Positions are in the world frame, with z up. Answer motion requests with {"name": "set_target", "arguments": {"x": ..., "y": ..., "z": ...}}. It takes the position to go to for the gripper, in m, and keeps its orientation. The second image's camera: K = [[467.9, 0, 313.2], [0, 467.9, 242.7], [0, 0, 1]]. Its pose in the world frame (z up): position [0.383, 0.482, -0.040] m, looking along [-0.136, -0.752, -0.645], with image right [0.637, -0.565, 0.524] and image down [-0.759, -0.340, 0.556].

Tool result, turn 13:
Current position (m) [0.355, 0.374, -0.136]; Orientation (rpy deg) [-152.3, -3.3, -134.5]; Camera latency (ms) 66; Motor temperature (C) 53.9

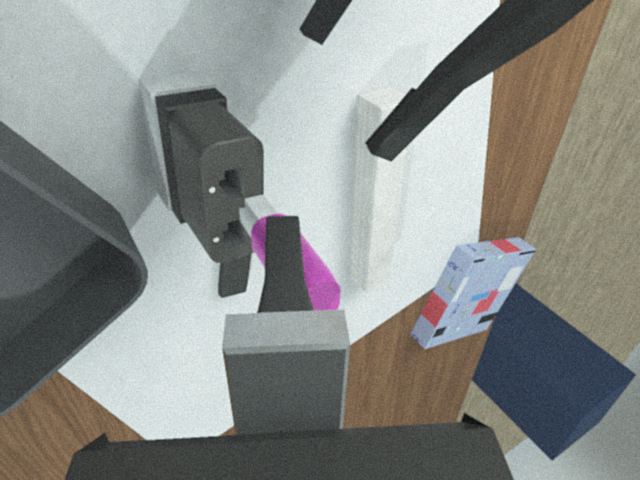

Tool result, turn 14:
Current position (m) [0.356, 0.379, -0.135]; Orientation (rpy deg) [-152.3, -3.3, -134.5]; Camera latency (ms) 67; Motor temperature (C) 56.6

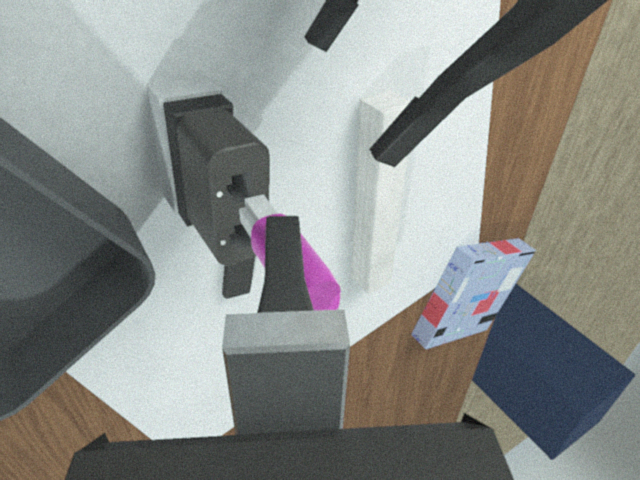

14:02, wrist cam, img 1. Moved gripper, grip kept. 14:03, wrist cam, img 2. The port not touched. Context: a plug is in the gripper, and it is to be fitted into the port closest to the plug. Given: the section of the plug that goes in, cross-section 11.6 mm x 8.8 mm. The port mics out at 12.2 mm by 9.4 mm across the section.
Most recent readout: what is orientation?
[-152.3, -3.3, -134.5]
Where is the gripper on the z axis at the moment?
-0.135
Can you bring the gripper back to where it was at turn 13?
{"name": "set_target", "arguments": {"x": 0.355, "y": 0.374, "z": -0.136}}
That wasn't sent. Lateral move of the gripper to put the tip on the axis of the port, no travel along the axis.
{"name": "set_target", "arguments": {"x": 0.357, "y": 0.378, "z": -0.135}}
